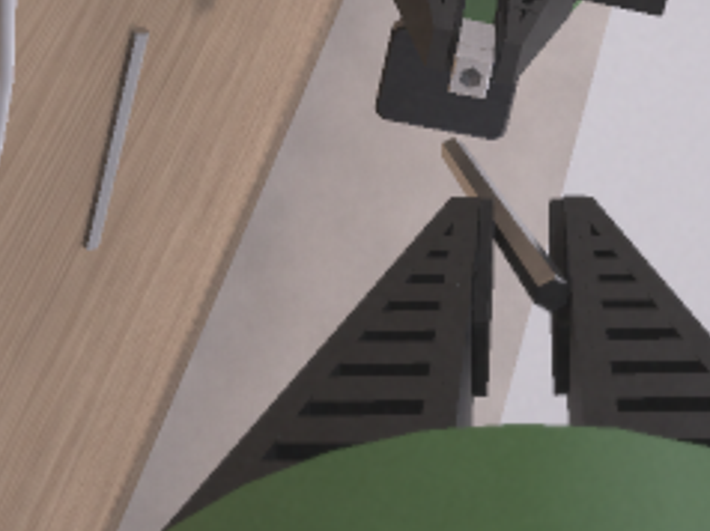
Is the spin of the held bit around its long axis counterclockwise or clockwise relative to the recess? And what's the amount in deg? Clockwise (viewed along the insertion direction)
Unclear from this view: somewhere between 1.0° counterclockwise and 36.0° counterclockwise. A closer look or another angle would help.
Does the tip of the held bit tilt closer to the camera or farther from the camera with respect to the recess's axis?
farther
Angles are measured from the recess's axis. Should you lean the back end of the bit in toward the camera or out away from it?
away
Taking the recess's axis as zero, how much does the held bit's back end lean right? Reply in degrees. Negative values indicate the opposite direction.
10.7
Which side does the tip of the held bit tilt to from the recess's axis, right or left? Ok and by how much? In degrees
left, 10.7°
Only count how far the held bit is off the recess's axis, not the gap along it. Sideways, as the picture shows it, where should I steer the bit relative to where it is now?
Further right
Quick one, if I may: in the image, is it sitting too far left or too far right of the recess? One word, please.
left
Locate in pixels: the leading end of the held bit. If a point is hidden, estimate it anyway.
(452, 149)
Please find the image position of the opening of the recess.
(470, 78)
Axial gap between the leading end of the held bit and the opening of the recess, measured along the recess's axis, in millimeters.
34.0 mm
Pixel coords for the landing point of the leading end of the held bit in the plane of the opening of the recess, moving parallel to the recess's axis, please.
(461, 76)
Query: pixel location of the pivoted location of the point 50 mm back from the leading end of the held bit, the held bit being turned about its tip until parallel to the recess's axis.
(430, 311)
